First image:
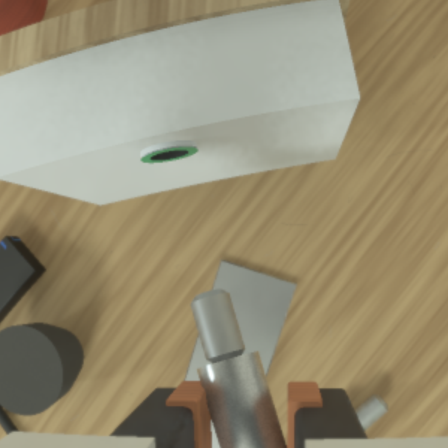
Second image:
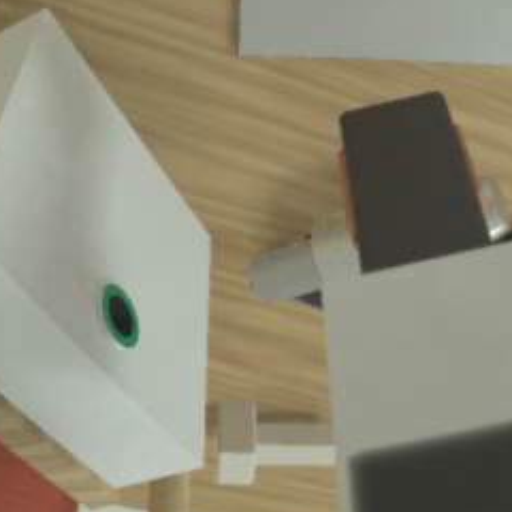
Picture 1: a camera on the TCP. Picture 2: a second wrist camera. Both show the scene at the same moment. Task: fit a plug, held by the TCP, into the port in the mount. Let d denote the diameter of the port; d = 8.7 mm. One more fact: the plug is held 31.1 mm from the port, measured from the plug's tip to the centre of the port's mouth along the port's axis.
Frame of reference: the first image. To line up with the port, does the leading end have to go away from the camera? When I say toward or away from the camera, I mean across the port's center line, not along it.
yes
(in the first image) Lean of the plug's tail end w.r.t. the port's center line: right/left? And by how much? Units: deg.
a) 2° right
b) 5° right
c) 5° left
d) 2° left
b
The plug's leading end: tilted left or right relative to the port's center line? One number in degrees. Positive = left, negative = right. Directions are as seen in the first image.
5
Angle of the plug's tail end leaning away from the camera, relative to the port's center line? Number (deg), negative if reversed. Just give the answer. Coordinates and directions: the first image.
-10
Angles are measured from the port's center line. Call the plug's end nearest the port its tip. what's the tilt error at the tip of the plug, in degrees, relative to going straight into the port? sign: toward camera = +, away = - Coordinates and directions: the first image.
-10°
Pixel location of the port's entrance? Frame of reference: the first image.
(169, 155)
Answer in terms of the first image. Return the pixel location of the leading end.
(208, 293)
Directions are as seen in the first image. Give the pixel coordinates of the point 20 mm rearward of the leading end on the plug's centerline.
(235, 388)
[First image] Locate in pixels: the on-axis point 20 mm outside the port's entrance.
(184, 244)
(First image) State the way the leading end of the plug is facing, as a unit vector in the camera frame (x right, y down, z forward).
[-0.28, -0.96, 0.04]
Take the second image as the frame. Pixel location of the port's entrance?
(121, 315)
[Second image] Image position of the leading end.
(258, 282)
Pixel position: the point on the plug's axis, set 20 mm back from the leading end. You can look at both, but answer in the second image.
(365, 247)
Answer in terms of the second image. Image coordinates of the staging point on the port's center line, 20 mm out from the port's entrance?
(213, 283)
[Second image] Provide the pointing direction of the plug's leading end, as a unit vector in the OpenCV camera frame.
[-0.84, 0.32, 0.43]
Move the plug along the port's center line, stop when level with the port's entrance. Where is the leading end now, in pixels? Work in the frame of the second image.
(102, 335)
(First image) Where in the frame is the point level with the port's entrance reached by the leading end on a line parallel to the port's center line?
(182, 143)
